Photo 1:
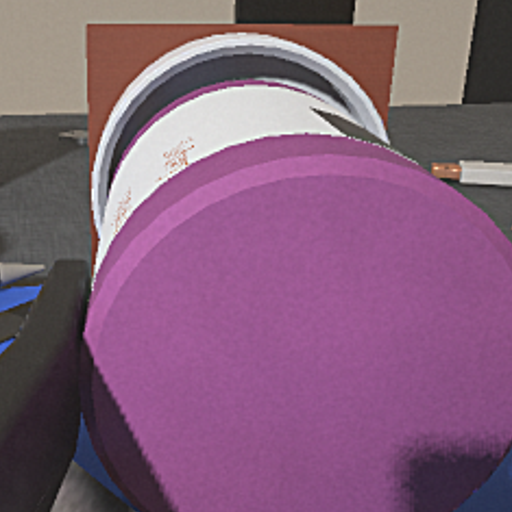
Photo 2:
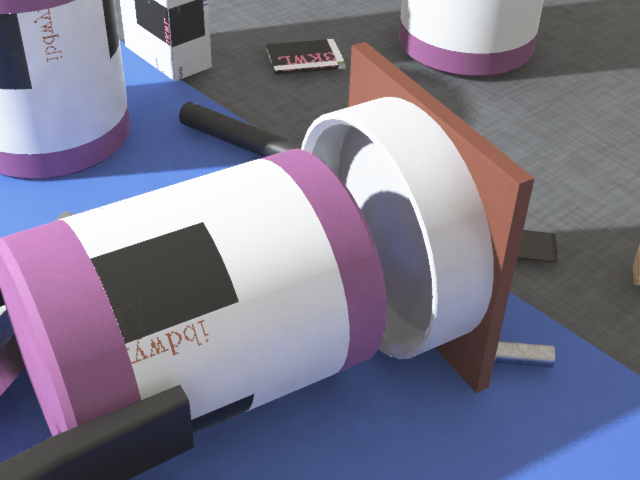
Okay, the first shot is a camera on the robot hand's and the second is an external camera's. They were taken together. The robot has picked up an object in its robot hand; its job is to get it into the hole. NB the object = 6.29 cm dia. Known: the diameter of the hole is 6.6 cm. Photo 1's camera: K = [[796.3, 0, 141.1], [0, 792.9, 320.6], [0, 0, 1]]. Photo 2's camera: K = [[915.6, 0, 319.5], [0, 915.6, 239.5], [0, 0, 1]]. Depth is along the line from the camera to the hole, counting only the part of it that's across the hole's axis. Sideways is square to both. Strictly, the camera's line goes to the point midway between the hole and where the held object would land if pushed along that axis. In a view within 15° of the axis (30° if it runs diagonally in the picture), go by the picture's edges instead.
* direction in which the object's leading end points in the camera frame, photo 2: [0.86, -0.31, 0.40]
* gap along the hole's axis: 10 mm
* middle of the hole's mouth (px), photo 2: [360, 238]
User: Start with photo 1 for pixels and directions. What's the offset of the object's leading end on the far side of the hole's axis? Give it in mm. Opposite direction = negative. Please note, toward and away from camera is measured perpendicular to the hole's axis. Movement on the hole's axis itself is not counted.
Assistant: 2
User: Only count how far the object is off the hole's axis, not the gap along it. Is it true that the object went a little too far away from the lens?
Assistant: Yes
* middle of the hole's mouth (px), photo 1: [242, 196]
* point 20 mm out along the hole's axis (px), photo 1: [252, 219]
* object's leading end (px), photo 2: [329, 254]
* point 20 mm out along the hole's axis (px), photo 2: [298, 260]
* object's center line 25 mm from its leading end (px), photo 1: [255, 252]
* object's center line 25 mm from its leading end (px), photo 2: [250, 283]
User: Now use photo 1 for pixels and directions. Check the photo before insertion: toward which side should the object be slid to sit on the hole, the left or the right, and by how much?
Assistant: The right, 2 mm
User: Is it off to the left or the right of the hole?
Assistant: left
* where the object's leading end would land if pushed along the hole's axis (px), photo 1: [237, 207]
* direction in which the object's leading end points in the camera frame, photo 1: [0.01, -0.39, 0.92]
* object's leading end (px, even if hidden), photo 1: [241, 218]
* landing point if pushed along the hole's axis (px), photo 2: [357, 243]
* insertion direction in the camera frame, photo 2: [0.87, -0.31, 0.40]
